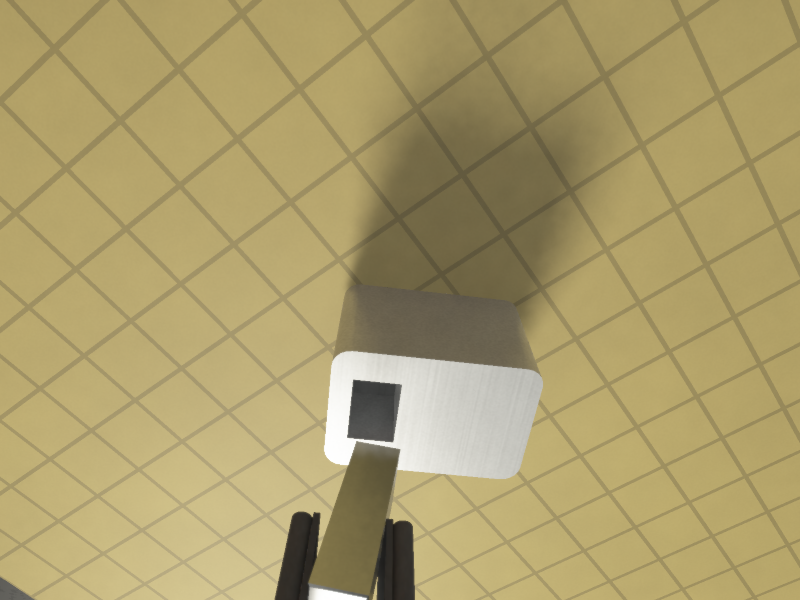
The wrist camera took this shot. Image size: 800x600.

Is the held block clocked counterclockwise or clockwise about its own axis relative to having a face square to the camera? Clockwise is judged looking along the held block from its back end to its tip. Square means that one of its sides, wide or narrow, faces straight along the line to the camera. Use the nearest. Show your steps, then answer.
Across its tip, its midline runs from x=354, y=470 to x=394, y=477
Square to the camera, that would run from x=354, y=468 to x=394, y=479
So it's rolled about 6° counterclockwise
Final answer: counterclockwise
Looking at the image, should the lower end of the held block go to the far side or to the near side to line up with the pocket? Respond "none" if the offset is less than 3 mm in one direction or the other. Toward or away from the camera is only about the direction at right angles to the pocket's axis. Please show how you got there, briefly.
Tip at x=374, y=474, pocket at x=373, y=411
Gap along the axis ≈ 23.1 mm
Pushed straight in, it lands at x=377, y=416
Its miss has a component of 4.0 px to the far side
Scale that way ≈ 2.8 px/mm
Offset = 4.0 / 2.8 = 1.4 mm
Final answer: none
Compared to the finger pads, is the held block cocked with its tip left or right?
right
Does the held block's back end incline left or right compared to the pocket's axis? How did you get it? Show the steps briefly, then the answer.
Tip at x=374, y=474
30 mm back along its center line: x=350, y=565
If it were straight, that would be at x=368, y=578
The difference has a component of 19.4 px left
At about 4.84 px/mm, that's 19.4 / 4.84 = 4.0 mm
Its back end leans asin(4.0 / 30) = 8° that way, so its tip points right
Final answer: left
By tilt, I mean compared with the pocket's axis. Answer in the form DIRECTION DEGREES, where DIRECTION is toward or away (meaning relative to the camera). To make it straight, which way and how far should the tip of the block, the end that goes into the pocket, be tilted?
toward 6
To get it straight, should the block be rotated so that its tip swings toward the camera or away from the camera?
Toward the camera
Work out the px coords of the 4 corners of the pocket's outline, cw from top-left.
x=353, y=379, x=402, y=384, x=393, y=442, x=346, y=438
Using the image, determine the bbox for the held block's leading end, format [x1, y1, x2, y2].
[351, 441, 398, 505]
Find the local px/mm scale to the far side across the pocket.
2.8
